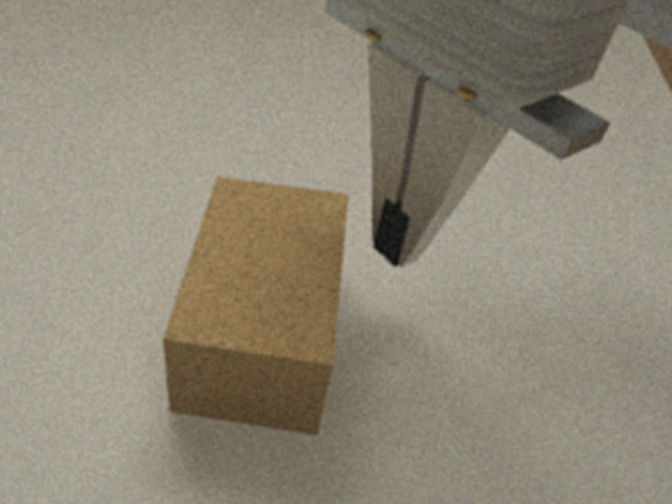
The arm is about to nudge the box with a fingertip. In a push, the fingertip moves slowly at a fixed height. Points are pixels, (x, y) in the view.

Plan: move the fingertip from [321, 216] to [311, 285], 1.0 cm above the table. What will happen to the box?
It slides, and turns clockwise by about 25° (seen from above).
